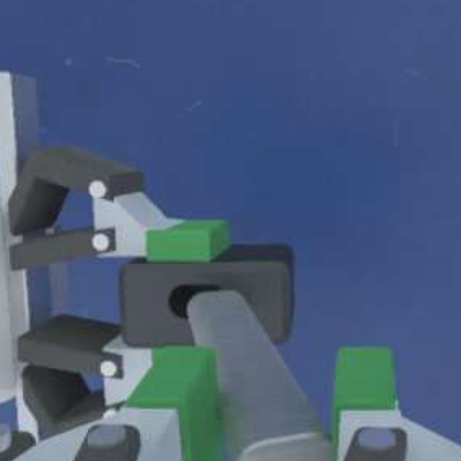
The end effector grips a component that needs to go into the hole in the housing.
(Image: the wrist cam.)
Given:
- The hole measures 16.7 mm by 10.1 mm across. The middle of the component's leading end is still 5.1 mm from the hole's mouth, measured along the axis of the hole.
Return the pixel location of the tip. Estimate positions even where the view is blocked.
(216, 307)

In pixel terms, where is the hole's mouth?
(197, 301)

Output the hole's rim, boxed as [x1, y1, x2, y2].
[168, 283, 226, 319]

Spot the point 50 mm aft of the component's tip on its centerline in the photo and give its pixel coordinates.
(246, 374)

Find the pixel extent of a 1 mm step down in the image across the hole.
3.4

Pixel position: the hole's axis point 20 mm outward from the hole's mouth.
(182, 321)

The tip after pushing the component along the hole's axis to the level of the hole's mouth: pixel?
(219, 302)

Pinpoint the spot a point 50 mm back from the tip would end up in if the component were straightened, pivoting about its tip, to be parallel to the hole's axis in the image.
(176, 374)

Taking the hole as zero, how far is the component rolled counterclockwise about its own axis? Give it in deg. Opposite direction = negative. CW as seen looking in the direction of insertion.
0

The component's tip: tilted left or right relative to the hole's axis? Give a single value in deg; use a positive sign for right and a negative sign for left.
-16

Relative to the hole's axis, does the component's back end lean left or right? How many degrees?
Right, 16°

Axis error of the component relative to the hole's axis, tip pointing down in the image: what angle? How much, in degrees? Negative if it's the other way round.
-1

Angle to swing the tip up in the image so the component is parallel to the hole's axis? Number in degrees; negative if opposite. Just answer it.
-1

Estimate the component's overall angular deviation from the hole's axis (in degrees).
16°
